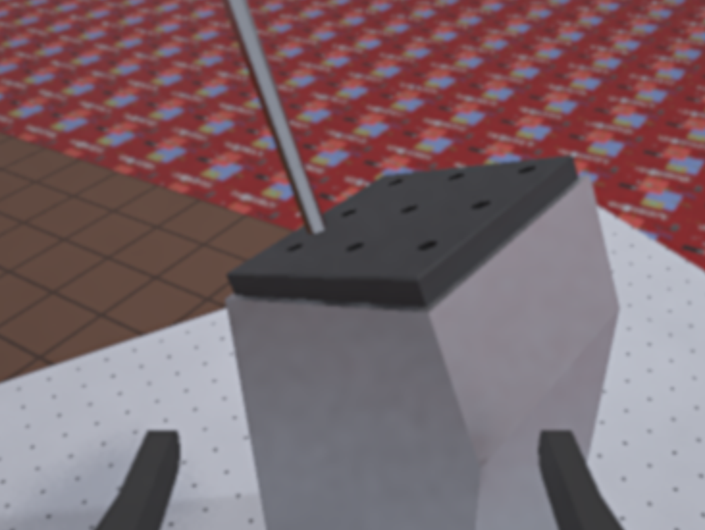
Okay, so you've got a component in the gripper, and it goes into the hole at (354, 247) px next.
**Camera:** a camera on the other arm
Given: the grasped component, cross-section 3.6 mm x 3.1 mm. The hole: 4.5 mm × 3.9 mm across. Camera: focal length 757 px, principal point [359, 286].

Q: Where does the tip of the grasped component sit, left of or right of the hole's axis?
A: Left
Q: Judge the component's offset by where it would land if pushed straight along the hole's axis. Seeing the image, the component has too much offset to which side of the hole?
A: The left
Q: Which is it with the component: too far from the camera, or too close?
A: Too close to the camera, 20.8 mm.
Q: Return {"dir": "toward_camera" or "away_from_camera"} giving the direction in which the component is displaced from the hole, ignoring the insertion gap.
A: {"dir": "toward_camera"}
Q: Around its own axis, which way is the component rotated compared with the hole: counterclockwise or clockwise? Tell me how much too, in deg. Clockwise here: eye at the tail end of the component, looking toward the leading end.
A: Hard to tell from this view: probably between 16° clockwise and 27° counterclockwise. A closer look or another angle would help.
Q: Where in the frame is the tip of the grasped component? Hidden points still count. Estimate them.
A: [317, 230]
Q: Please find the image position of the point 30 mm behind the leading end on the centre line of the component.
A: [255, 59]
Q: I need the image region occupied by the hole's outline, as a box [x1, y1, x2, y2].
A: [344, 242, 364, 251]
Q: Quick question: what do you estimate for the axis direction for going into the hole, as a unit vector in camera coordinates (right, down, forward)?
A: [0.32, 0.88, 0.35]
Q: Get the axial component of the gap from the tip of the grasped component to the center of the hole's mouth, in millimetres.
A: 11.6 mm
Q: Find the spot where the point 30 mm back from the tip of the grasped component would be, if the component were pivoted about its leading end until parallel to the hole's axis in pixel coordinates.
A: [252, 59]
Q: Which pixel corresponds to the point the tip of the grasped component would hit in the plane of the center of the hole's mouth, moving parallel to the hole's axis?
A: [339, 290]
